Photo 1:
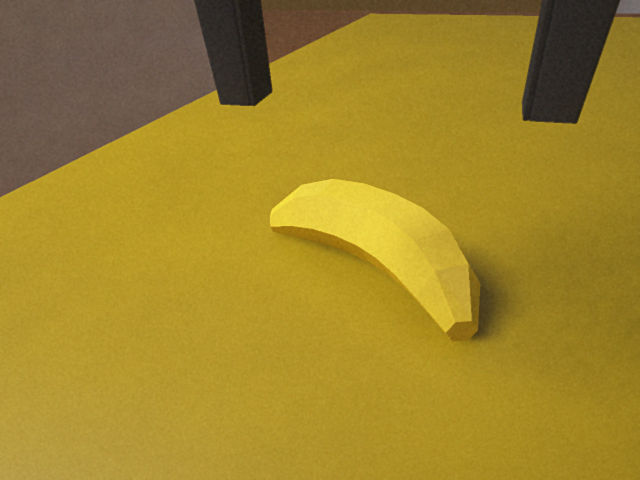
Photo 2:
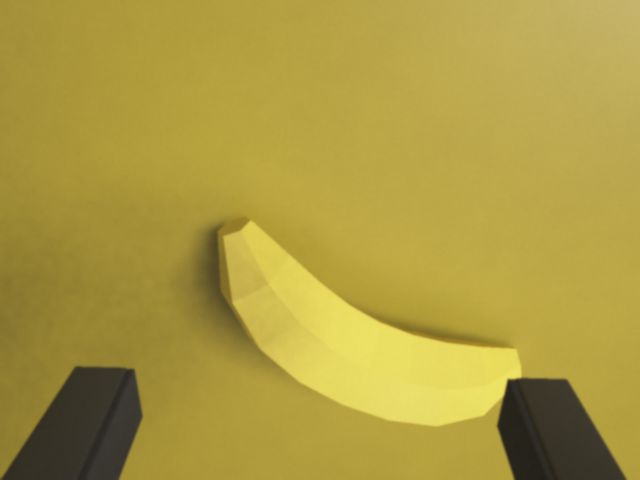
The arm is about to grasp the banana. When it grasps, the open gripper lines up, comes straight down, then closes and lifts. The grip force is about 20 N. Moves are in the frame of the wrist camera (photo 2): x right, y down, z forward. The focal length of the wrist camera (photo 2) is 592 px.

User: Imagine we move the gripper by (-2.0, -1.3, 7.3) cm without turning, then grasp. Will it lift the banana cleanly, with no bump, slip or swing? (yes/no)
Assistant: no

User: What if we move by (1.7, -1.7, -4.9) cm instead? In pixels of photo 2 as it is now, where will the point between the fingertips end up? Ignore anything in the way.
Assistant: (513, 350)

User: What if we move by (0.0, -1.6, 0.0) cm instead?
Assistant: (320, 301)
